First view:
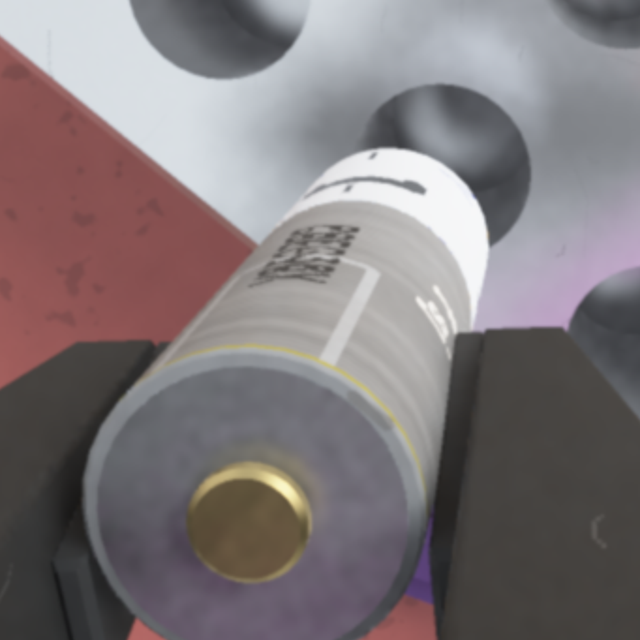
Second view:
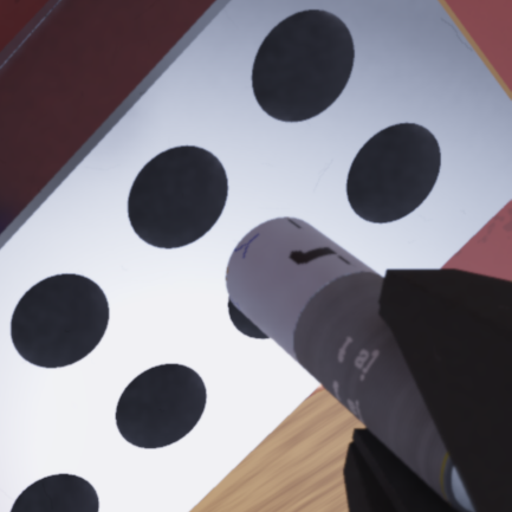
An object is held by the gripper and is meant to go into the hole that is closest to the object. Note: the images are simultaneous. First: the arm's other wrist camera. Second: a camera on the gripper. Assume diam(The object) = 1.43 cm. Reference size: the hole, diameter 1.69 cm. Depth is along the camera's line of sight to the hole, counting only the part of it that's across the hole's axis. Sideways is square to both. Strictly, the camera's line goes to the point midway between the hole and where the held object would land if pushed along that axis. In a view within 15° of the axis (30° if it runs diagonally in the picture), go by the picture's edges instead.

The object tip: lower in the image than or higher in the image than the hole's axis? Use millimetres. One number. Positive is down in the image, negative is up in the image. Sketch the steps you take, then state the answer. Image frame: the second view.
Tip at [273, 266], hole at [178, 198]
Gap along the axis ≈ 30.4 mm
Pushed straight in, it lands at [180, 190]
Its miss has a component of 7.4 px up in the image
Scale that way ≈ 6.68 px/mm
Offset = 7.4 / 6.68 = 1.1 mm
Final answer: -1.1
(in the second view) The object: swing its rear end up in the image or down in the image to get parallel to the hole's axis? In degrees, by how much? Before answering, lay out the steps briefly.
Tip at [273, 266]
30 mm back along its center line: [398, 368]
If it were straight, that would be at [398, 368]
The difference has a component of 0.0 px down in the image
At about 9.19 px/mm, that's 0.0 / 9.19 = 0.0 mm
Its rear end leans asin(0.0 / 30) = 0° that way
Final answer: 0°
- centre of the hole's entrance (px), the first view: [441, 173]
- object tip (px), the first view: [391, 243]
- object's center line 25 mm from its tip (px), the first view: [341, 341]
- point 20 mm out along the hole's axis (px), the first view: [421, 217]
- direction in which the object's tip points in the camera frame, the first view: [0.02, -0.24, 0.97]
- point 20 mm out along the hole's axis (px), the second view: [235, 246]
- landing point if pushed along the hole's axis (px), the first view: [428, 171]
